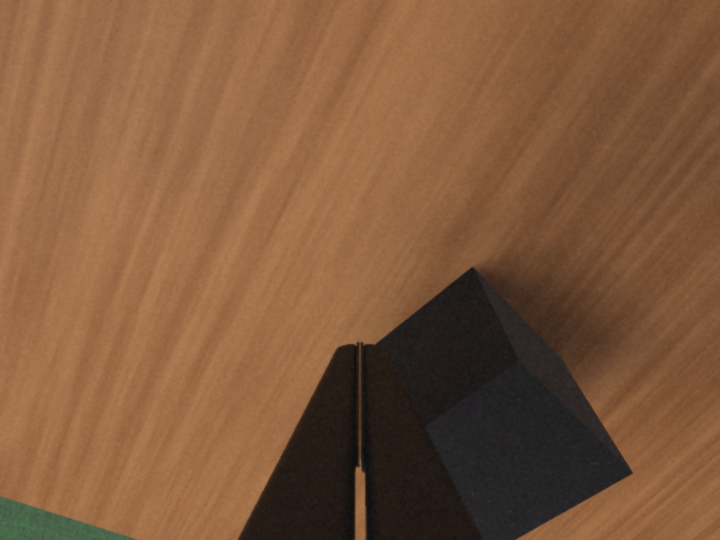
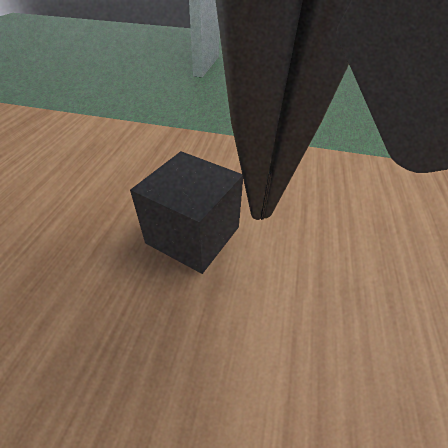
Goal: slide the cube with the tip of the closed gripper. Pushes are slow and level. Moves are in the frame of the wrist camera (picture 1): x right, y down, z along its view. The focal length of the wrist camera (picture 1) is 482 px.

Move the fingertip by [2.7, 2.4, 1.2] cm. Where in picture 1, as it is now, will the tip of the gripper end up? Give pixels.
[457, 431]

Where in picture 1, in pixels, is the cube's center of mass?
[476, 405]

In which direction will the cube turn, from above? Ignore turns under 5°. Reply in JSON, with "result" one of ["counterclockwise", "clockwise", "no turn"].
{"result": "no turn"}
